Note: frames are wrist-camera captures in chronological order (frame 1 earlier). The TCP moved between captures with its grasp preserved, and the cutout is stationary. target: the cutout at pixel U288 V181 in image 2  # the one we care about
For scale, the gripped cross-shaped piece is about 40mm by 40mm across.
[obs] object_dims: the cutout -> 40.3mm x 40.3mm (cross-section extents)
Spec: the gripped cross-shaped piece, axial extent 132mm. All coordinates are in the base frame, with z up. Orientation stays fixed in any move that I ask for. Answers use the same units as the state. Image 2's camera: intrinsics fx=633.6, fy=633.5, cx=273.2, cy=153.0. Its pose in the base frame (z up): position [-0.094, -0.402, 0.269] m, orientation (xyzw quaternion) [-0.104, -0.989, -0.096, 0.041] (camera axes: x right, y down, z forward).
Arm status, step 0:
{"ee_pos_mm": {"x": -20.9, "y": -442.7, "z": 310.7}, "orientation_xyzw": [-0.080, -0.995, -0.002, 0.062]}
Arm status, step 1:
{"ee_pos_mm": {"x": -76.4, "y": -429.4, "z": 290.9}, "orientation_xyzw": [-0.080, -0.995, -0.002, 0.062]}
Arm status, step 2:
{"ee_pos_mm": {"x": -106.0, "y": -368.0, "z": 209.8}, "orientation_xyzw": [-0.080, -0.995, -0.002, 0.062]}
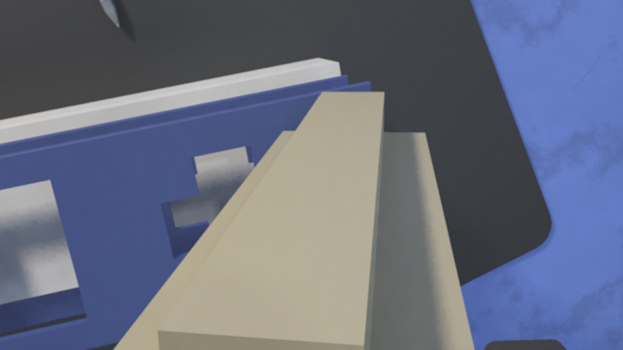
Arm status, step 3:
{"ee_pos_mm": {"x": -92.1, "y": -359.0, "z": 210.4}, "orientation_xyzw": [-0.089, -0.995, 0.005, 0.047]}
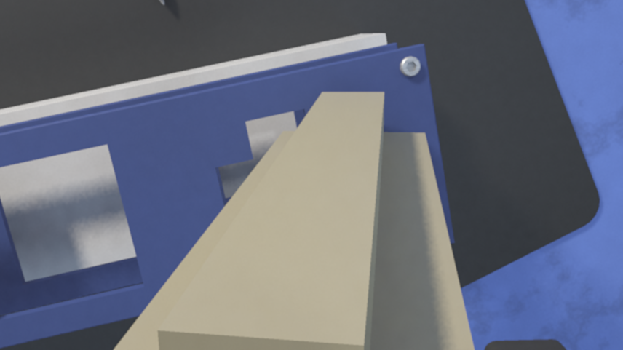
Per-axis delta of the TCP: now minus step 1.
{"x": -15.7, "y": 70.4, "z": -80.5}
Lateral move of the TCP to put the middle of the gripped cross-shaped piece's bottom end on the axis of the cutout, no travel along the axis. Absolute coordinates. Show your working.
Now at {"x": -92.1, "y": -359.0, "z": 210.4}
Move by {"x": 18.8, "y": 3.3, "z": 0.0}
x: -92.1 + 18.8 = -73.3
y: -359.0 + 3.3 = -355.7
z: 210.4 + 0.0 = 210.4
Answer: {"x": -73.3, "y": -355.7, "z": 210.4}
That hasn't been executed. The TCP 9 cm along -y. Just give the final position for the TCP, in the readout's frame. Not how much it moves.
{"x": -92.1, "y": -449.0, "z": 210.4}
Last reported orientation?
[-0.089, -0.995, 0.005, 0.047]
